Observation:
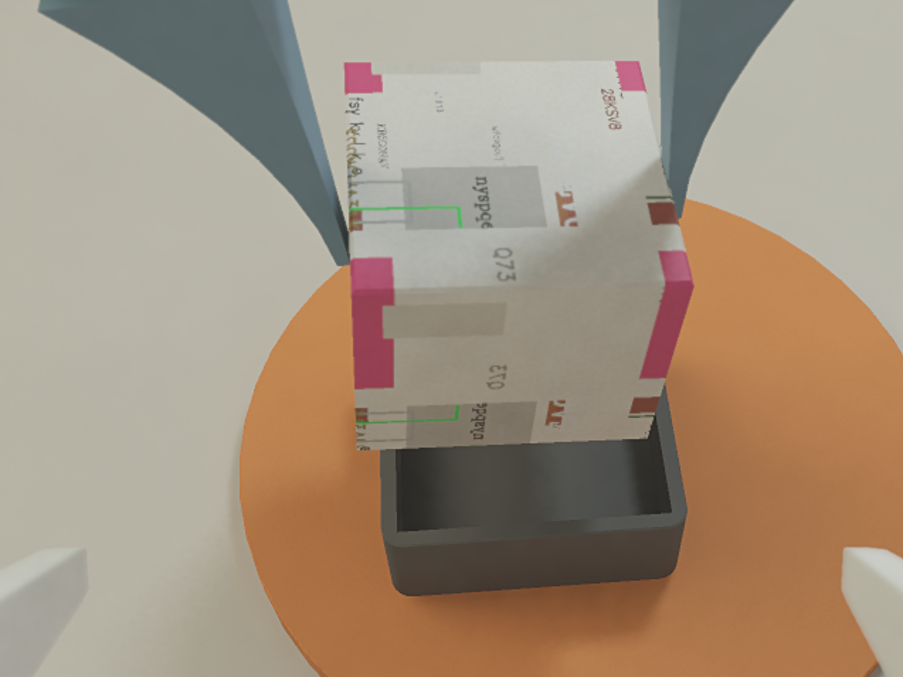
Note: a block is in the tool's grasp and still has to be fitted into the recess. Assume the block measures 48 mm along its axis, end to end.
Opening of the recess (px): (524, 408)
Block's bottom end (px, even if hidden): (490, 331)
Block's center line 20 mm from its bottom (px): (497, 267)
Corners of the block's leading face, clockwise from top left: (353, 234), (602, 229), (642, 437), (360, 449)
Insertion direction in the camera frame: [0.02, 0.59, 0.80]
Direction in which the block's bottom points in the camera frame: [-0.08, 0.60, 0.80]
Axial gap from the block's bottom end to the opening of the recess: 29.5 mm
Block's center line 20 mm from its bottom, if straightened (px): (487, 268)
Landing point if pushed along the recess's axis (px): (494, 410)
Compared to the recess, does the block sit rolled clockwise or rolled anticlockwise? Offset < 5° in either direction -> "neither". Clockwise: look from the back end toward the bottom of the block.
neither
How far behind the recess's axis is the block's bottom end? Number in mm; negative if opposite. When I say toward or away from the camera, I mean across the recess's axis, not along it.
-0.3
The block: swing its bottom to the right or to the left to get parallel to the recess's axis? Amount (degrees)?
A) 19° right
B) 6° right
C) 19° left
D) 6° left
B
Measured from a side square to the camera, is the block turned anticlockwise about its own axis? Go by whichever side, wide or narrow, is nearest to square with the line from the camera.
Yes
